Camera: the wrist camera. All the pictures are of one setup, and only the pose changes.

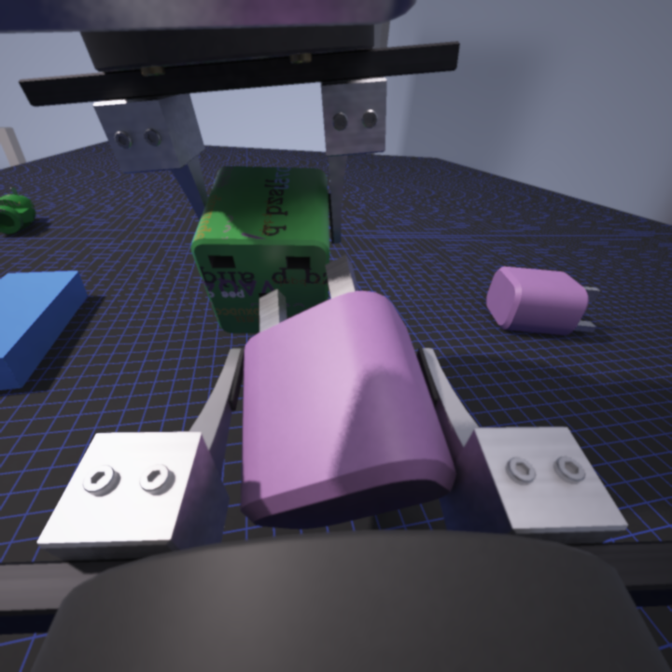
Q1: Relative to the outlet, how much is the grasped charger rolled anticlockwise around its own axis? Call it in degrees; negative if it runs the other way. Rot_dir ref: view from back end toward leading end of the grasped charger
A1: 29.8

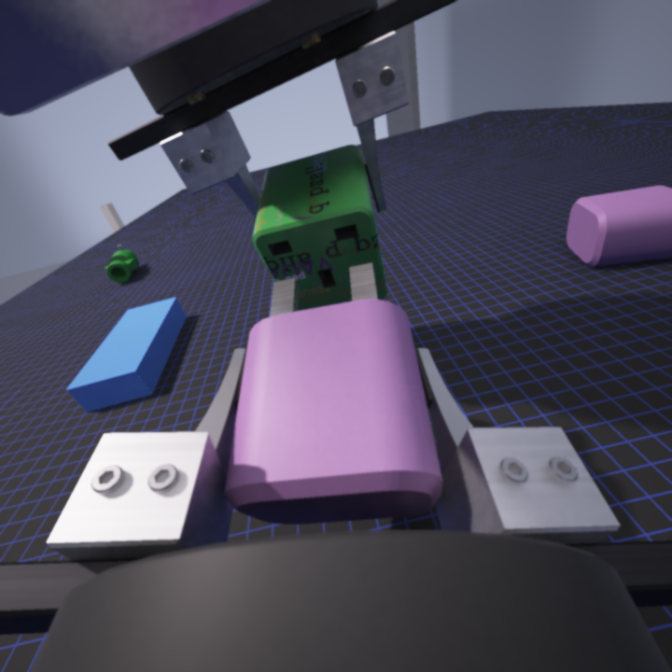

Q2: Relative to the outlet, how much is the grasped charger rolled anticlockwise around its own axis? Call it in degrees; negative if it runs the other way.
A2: -1.4

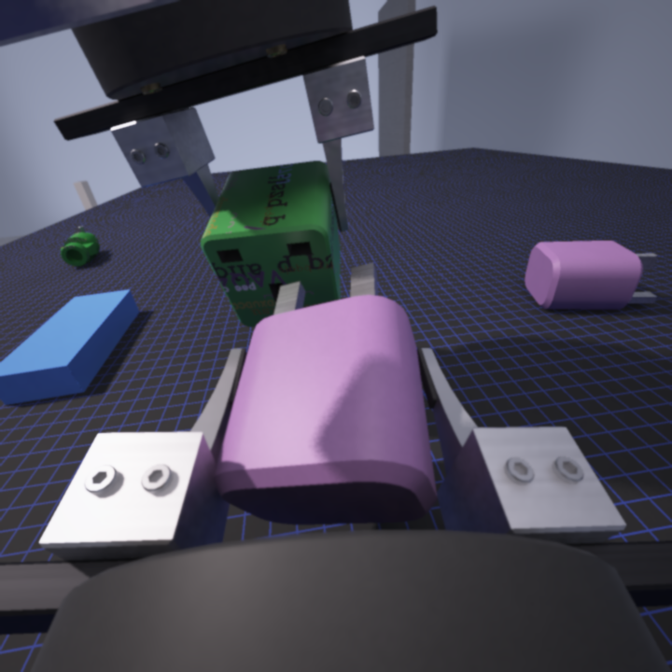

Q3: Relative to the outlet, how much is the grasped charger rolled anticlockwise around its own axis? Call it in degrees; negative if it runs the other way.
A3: 13.0

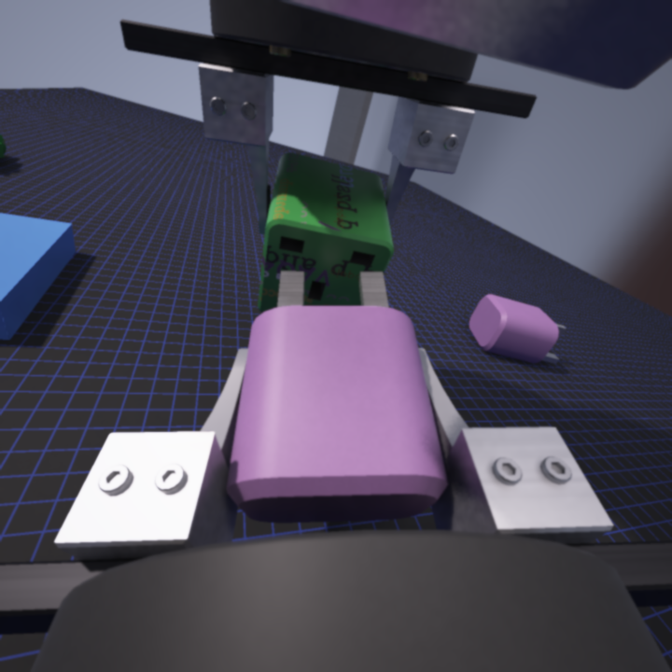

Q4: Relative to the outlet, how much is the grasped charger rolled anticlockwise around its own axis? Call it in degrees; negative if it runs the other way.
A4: 11.8

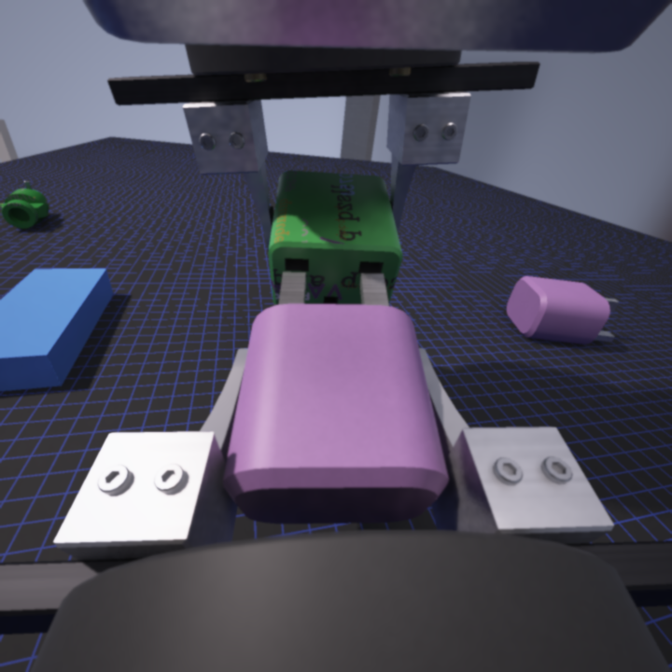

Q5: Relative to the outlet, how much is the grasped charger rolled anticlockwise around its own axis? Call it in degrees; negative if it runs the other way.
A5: 2.2

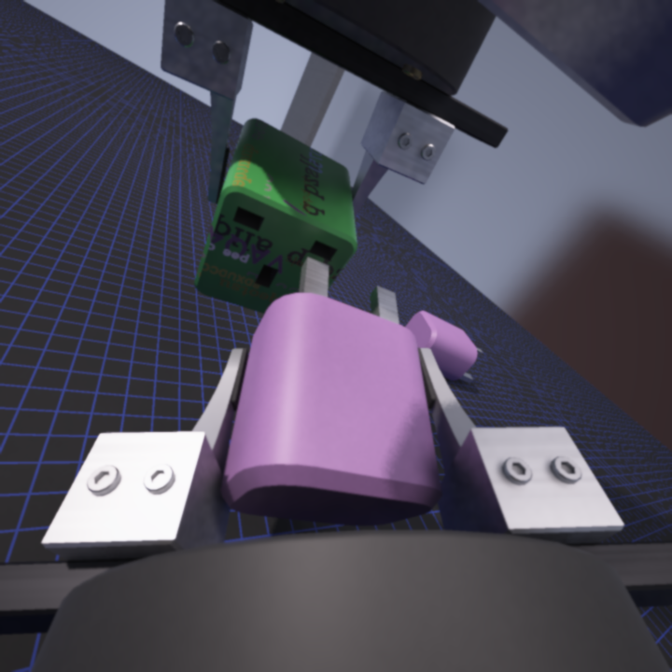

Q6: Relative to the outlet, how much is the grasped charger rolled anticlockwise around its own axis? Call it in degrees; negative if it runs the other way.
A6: 1.7

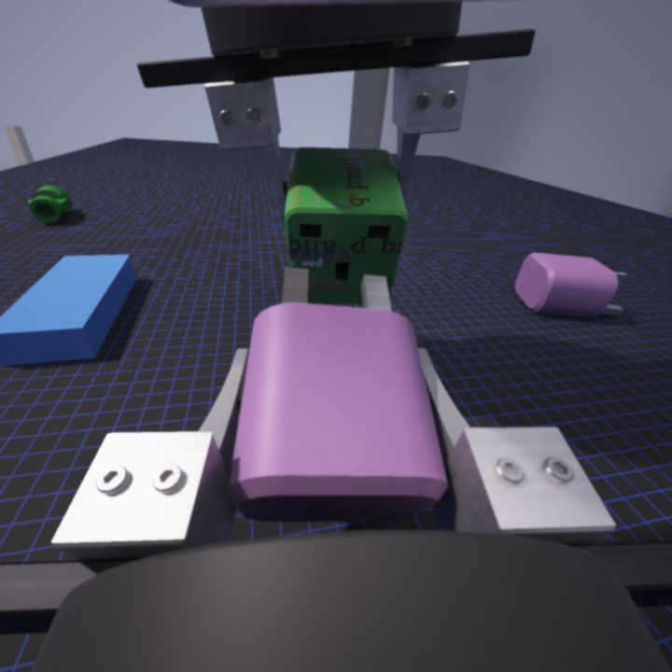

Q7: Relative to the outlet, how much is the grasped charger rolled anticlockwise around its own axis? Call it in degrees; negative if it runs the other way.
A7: -6.6

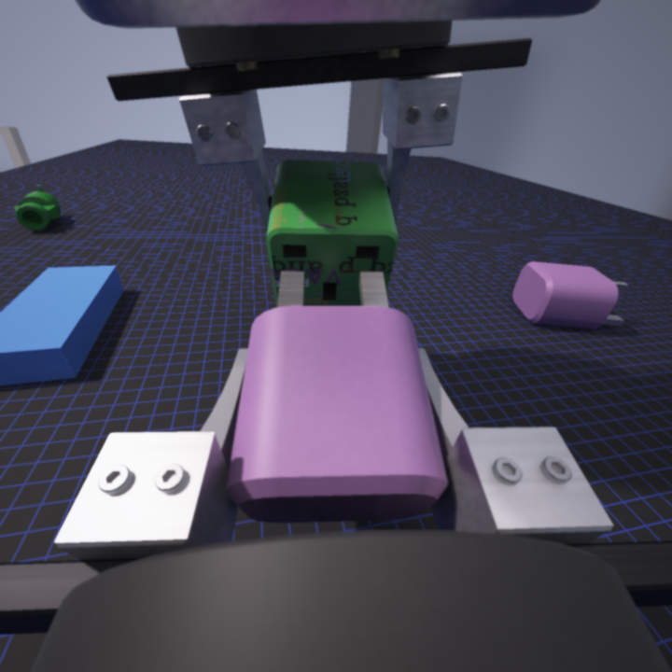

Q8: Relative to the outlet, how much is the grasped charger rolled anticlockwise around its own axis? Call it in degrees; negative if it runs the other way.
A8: 0.0
